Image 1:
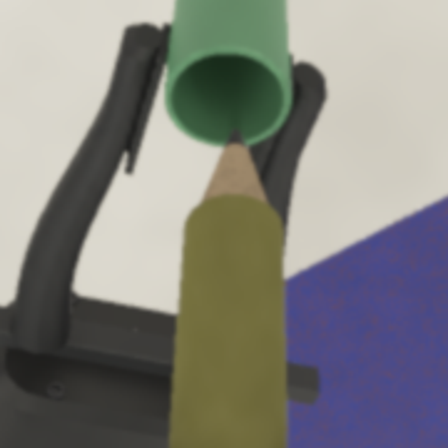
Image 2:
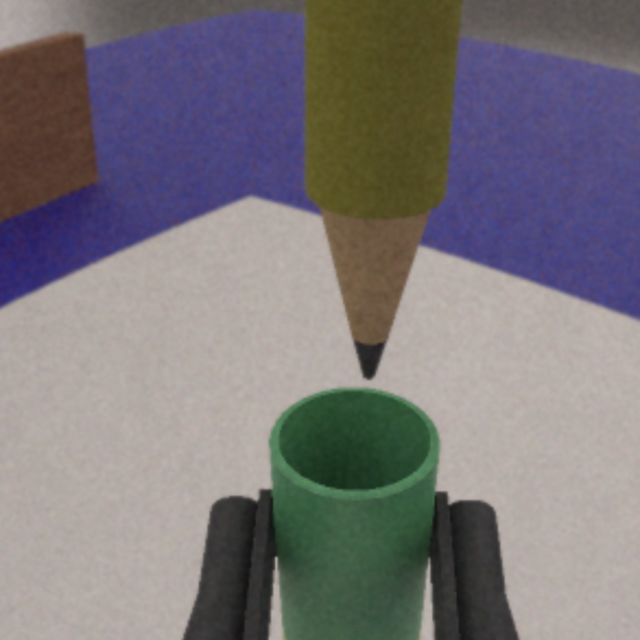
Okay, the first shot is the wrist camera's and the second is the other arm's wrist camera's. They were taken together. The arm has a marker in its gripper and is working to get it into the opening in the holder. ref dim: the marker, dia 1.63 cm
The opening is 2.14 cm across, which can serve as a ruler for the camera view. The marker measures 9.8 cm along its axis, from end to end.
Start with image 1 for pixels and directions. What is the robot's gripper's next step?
It's lined up and straight, so push it straight in.
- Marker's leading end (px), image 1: (235, 132)
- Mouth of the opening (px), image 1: (227, 99)
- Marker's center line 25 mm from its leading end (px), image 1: (233, 221)
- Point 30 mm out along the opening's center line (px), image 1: (223, 199)
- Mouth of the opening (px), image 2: (354, 437)
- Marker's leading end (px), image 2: (368, 376)
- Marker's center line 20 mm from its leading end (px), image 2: (373, 244)
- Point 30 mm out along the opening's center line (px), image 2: (359, 249)
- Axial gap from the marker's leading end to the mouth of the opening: 10.5 mm
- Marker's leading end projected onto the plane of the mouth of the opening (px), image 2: (366, 436)
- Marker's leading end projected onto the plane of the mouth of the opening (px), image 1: (236, 100)
